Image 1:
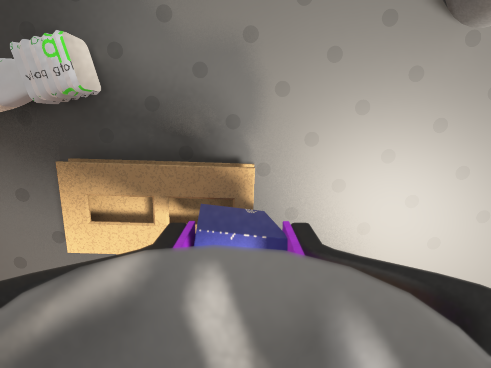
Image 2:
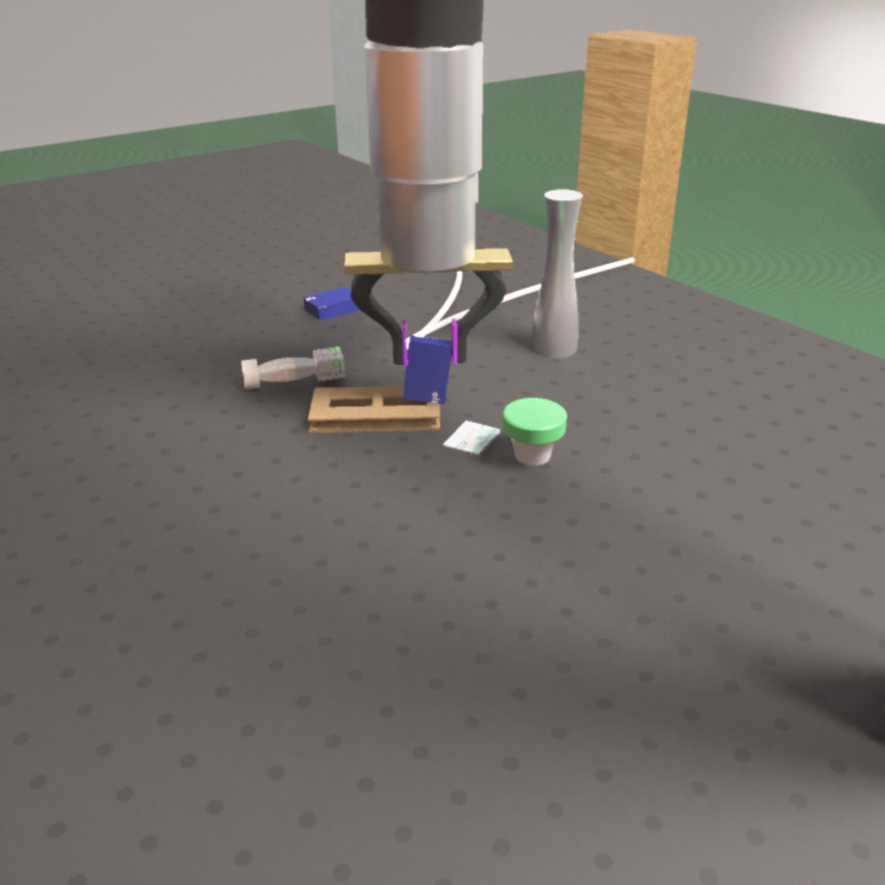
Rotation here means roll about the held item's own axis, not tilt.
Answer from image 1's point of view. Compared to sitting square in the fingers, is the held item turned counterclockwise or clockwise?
clockwise
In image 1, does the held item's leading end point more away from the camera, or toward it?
away
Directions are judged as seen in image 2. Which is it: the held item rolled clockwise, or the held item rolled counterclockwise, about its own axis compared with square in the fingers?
clockwise
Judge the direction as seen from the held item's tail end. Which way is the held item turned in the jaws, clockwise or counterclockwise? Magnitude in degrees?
8.2 degrees clockwise
